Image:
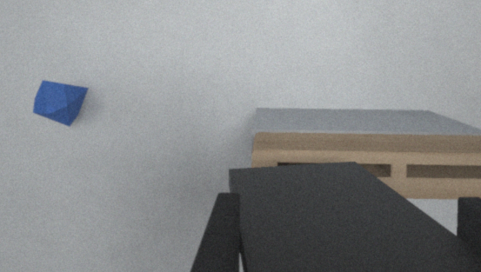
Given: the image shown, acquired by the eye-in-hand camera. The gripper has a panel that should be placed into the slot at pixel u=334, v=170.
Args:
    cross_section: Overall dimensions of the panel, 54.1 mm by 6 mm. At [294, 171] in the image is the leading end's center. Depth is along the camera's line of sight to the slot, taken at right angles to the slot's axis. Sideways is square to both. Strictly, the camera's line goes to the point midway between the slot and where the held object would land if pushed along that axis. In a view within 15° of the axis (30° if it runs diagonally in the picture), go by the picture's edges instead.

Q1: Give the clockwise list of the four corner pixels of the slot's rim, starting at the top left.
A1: [277, 162], [391, 164], [391, 177], [277, 175]
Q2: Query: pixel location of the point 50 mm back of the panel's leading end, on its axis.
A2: [351, 249]
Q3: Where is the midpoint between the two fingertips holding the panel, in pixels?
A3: [347, 239]
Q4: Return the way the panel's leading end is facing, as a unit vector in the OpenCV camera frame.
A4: [-0.19, -0.03, 0.98]
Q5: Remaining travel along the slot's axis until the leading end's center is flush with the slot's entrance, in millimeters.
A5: 19.7 mm
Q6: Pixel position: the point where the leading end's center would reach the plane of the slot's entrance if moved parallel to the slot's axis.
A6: [290, 155]
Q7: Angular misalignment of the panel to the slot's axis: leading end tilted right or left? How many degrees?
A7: Left, 11°
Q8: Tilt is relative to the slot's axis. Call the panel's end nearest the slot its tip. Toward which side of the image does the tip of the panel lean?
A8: Left
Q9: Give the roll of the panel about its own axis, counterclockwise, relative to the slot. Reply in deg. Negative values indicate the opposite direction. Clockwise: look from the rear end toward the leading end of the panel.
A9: 0
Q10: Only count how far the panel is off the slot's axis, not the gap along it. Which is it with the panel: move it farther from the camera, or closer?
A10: Move it farther from the camera, 14.5 mm.
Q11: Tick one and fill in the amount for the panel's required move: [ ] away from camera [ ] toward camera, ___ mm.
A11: Away from camera, 14.5 mm
